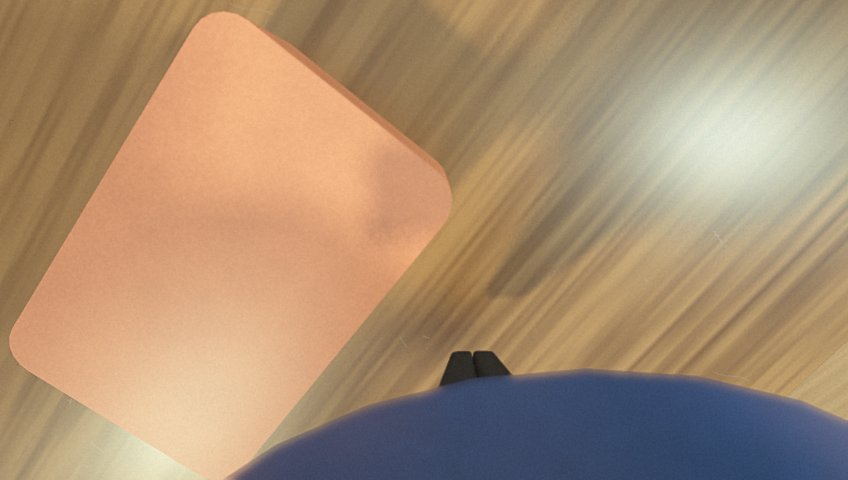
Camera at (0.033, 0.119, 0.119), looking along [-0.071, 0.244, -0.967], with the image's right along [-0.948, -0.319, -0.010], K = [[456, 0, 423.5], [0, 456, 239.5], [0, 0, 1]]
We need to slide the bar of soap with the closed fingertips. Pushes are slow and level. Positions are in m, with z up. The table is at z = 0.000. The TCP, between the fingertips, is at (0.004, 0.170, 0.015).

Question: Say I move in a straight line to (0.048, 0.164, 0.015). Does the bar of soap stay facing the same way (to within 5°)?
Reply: Yes

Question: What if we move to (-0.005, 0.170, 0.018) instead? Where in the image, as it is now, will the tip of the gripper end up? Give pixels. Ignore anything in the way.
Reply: (507, 372)
